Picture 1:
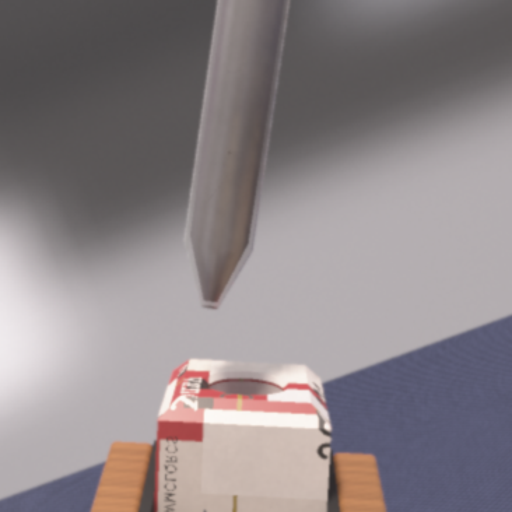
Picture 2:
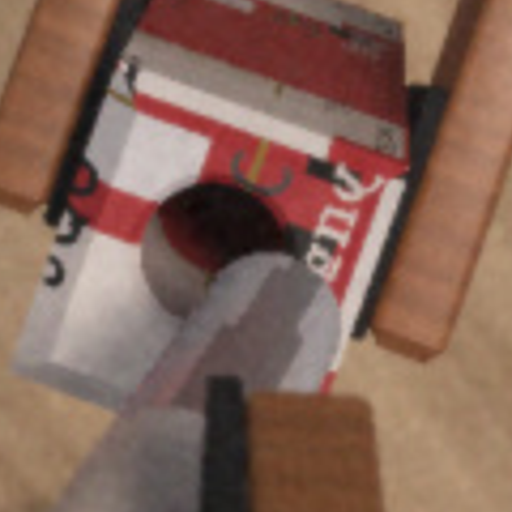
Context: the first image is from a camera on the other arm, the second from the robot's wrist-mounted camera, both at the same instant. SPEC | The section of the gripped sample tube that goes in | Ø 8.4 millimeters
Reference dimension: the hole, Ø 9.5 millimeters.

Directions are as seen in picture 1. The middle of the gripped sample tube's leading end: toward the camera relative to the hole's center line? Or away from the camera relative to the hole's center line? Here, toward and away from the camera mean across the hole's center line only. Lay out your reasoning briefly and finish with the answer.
Picture 1: tip at (209, 307), hole at (246, 382)
Picture 2: tip at (288, 294), hole at (212, 257)
Let g be the gap along the axis, d the offset away from picture 1's camera, and s the offset to the right in picture 1
s ≈ -4.9 mm
In picture 1 it looks 8.9 mm out along the axis: 0.96 g + 0.27 d + 0.01 s = 8.9
In picture 2 it looks 1.0 mm out along the axis: 0.22 g + 0.97 d - 0.08 s = 1.0
Solving: g = 9.8 mm, d = -1.6 mm
Final answer: toward

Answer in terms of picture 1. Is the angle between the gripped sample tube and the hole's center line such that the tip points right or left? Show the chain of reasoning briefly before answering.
Tip at (209, 307)
30 mm back along its center line: (245, 59)
If it were straight, that would be at (219, 56)
The difference has a component of 25.6 px right
At about 8.46 px/mm, that's 25.6 / 8.46 = 3.0 mm
Its tail end leans asin(3.0 / 30) = 6° that way, so its tip points left
Final answer: left

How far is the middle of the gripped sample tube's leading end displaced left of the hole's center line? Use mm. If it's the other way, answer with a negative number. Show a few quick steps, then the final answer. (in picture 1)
Tip at (209, 307), hole at (246, 382)
Gap along the axis ≈ 9.7 mm
Pushed straight in, it lands at (206, 384)
Its miss has a component of 39.8 px left
Scale that way ≈ 8.11 px/mm
Offset = 39.8 / 8.11 = 4.9 mm
Final answer: +4.9

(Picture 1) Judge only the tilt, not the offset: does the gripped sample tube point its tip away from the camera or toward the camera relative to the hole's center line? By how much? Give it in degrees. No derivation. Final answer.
3° toward
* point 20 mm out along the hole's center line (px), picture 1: (253, 222)
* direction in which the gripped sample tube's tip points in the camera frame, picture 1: [-0.14, 0.99, 0.09]
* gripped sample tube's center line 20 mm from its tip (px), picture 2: (237, 378)
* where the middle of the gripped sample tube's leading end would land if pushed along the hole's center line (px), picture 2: (293, 259)
